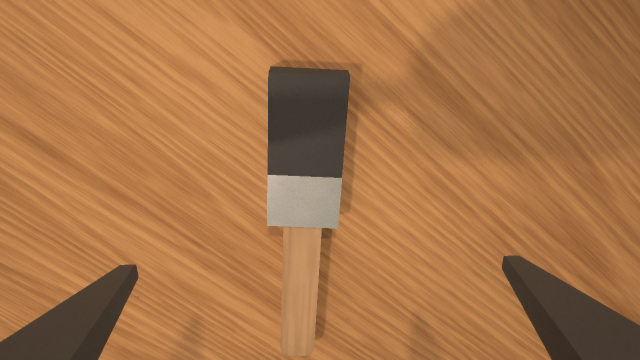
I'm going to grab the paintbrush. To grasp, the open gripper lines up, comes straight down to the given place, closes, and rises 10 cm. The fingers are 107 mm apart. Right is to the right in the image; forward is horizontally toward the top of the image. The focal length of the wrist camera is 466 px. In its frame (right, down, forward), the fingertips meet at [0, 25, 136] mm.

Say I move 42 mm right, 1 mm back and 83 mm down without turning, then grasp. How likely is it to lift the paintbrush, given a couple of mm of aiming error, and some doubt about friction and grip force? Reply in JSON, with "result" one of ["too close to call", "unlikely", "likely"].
{"result": "unlikely"}

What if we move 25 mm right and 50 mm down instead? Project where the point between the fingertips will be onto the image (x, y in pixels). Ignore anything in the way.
[381, 190]

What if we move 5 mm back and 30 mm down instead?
[319, 227]

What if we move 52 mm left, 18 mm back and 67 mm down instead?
[198, 211]
